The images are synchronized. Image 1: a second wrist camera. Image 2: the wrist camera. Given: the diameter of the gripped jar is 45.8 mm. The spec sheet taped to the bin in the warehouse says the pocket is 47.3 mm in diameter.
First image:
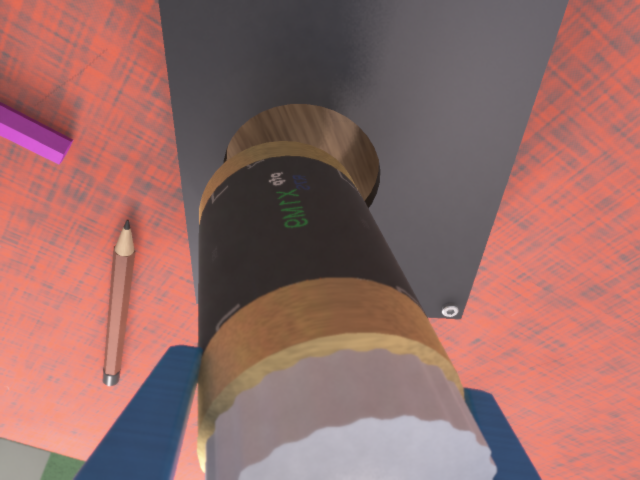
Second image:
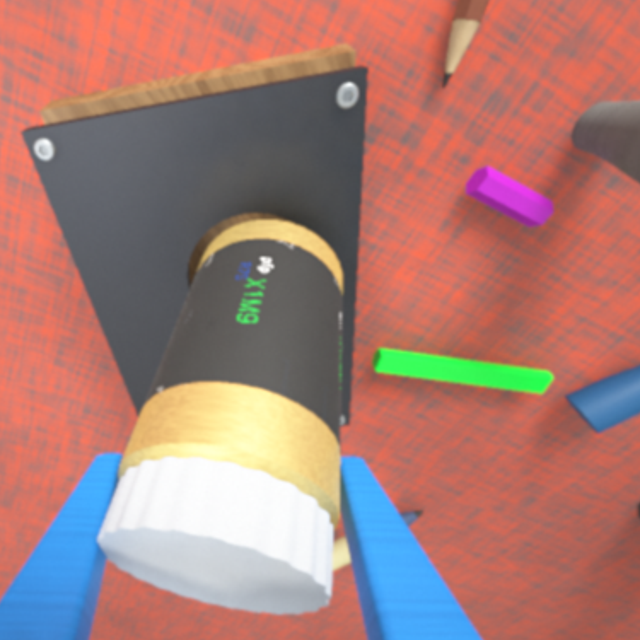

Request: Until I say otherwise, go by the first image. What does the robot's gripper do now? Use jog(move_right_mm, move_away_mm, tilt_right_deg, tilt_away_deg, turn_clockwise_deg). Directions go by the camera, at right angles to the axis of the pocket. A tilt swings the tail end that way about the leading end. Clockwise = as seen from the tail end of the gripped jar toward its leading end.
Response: jog(5.2, -5.4, -11, 7, 0)
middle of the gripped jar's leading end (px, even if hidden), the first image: (279, 212)
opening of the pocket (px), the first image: (301, 177)
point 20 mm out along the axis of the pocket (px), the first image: (298, 217)
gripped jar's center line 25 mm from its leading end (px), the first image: (292, 262)
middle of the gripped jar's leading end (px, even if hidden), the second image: (269, 280)
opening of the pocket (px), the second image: (252, 277)
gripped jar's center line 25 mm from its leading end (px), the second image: (258, 333)
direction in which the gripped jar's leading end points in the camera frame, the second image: [0.21, -0.72, 0.66]
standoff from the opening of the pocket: 11.8 mm
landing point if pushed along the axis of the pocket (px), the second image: (267, 263)
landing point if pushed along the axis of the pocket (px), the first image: (283, 190)
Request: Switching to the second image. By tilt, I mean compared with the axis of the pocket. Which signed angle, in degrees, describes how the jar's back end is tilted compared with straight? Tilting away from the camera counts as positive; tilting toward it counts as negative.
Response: +7°
